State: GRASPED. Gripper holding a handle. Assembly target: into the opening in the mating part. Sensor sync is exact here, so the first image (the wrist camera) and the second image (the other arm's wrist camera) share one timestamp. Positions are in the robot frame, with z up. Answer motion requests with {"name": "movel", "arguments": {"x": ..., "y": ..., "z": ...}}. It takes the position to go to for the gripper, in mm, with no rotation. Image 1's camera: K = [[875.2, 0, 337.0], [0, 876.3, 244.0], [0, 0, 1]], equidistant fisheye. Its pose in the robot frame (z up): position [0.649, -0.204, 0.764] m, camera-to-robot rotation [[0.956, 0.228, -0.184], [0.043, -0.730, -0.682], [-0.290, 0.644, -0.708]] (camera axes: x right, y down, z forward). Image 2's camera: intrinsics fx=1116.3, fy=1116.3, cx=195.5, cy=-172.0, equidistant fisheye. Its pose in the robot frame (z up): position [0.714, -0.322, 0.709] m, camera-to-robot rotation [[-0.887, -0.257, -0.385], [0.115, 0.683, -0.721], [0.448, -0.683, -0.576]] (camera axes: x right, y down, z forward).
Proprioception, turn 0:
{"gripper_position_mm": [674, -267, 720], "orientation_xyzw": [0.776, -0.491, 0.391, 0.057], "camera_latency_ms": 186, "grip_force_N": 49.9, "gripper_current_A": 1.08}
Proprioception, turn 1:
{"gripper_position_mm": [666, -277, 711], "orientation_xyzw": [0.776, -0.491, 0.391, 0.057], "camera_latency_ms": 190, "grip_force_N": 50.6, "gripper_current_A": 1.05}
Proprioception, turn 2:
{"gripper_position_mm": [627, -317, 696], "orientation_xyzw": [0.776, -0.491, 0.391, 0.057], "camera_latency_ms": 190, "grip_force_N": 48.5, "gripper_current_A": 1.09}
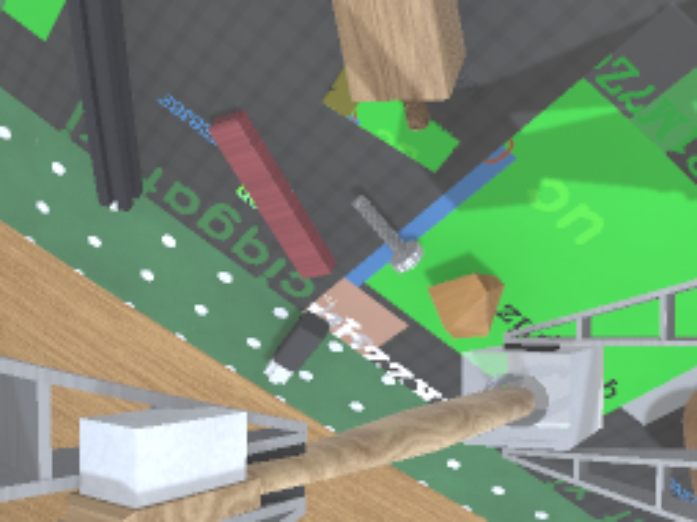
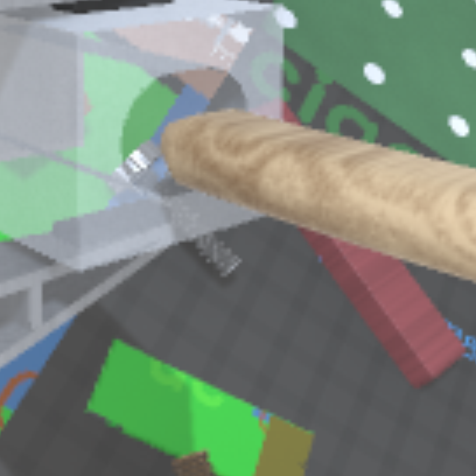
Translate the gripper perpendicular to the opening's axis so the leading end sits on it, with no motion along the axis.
{"name": "movel", "arguments": {"x": 626, "y": -318, "z": 696}}

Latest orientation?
[0.776, -0.491, 0.391, 0.057]

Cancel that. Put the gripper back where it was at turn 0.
{"name": "movel", "arguments": {"x": 674, "y": -267, "z": 720}}
